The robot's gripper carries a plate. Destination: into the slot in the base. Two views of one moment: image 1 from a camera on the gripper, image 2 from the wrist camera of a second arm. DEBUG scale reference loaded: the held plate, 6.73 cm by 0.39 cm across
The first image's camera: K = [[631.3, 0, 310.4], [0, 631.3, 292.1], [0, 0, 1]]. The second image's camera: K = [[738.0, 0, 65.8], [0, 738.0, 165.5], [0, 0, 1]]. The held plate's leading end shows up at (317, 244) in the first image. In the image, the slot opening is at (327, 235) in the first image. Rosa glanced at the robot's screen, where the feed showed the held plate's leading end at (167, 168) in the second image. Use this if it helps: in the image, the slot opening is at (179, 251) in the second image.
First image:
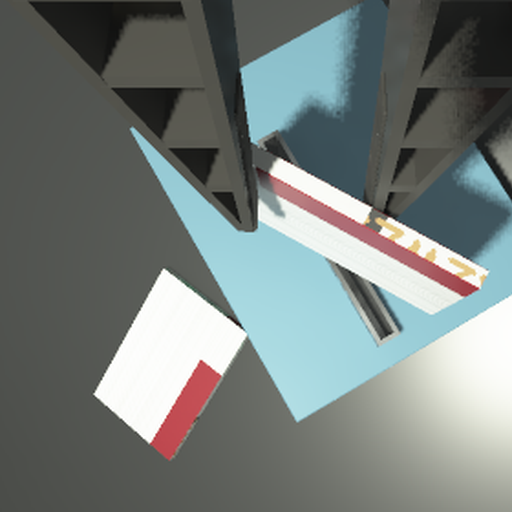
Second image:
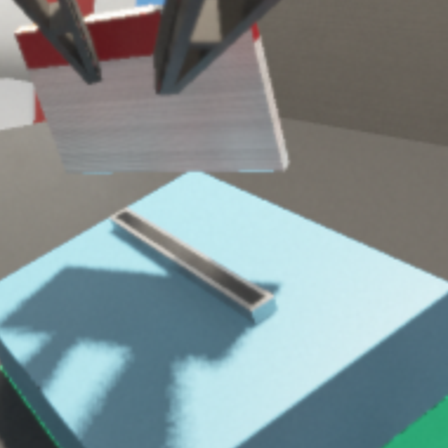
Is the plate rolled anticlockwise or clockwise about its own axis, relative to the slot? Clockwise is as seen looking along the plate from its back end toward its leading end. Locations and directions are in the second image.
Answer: Anticlockwise
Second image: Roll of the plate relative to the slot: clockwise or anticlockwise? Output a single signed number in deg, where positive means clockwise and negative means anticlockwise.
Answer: -31
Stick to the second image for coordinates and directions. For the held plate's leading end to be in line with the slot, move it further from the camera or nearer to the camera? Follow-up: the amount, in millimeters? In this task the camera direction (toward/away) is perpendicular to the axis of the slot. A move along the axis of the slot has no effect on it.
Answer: 7 mm nearer
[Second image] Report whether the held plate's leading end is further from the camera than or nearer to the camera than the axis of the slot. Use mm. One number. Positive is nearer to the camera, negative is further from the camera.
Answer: -7
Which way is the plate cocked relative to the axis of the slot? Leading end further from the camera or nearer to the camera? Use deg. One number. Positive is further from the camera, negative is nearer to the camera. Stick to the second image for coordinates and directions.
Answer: 0
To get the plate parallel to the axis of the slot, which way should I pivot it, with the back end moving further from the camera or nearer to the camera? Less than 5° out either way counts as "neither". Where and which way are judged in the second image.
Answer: neither
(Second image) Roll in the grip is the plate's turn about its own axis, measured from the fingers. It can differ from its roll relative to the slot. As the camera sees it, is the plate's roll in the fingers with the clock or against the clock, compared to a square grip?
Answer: with the clock
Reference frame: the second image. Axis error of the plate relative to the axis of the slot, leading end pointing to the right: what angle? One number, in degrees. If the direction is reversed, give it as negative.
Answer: 0
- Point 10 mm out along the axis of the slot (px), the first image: (328, 227)
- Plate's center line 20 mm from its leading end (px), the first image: (318, 225)
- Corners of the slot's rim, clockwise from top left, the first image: (262, 142), (275, 135), (394, 332), (381, 340)
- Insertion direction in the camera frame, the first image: [0.00, 0.14, 0.99]
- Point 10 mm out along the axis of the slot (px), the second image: (170, 222)
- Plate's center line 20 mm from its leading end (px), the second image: (147, 104)
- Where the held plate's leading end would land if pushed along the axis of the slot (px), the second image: (187, 234)
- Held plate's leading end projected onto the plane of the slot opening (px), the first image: (316, 260)
